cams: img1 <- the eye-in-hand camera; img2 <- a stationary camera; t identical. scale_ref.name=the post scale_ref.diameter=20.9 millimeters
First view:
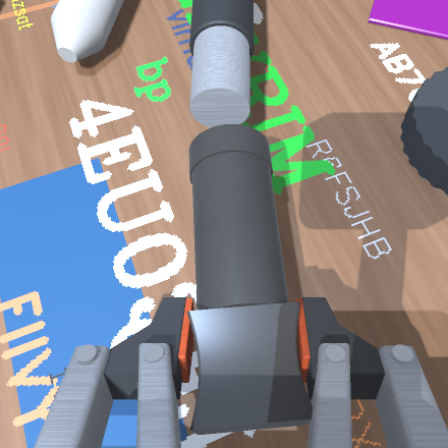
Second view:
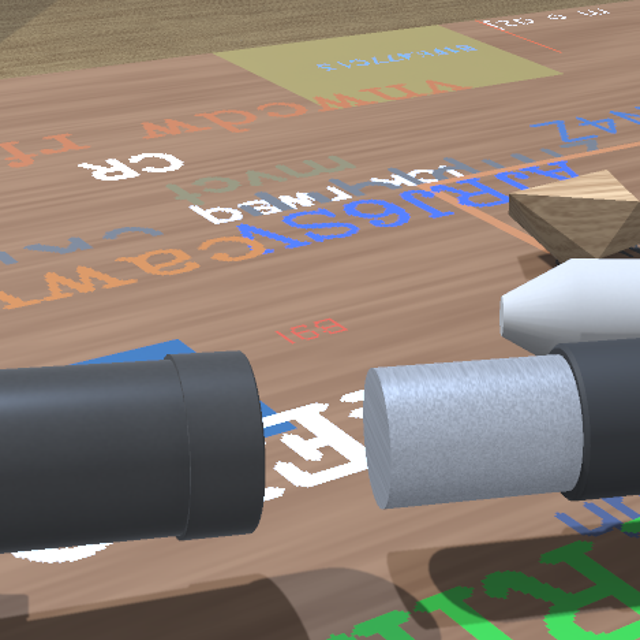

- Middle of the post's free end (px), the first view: (220, 109)
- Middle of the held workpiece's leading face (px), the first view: (229, 151)
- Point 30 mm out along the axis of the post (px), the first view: (217, 183)
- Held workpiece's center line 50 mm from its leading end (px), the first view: (242, 298)
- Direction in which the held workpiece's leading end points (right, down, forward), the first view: [-0.09, -0.88, 0.46]
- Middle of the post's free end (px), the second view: (376, 438)
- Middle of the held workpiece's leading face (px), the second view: (245, 441)
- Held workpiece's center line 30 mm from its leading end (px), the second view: (23, 459)
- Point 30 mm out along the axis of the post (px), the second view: (168, 456)
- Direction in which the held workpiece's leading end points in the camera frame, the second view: [0.92, -0.05, 0.40]
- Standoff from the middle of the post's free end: 19.6 mm
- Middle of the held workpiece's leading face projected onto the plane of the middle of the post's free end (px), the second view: (381, 430)
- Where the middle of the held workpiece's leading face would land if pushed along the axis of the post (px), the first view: (230, 103)
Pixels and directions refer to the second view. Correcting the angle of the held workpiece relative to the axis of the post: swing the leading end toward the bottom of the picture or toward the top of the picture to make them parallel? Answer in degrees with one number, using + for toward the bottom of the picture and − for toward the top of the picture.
0
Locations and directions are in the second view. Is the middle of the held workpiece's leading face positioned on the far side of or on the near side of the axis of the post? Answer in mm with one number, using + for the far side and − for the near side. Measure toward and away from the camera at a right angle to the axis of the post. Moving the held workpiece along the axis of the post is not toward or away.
-4.7
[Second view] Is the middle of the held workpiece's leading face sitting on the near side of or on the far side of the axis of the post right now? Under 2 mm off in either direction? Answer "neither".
Near side
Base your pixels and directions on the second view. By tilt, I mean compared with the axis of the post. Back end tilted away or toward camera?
toward
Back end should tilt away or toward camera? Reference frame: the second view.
away
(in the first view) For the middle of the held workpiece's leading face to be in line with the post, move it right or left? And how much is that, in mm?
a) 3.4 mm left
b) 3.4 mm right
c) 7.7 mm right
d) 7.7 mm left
a
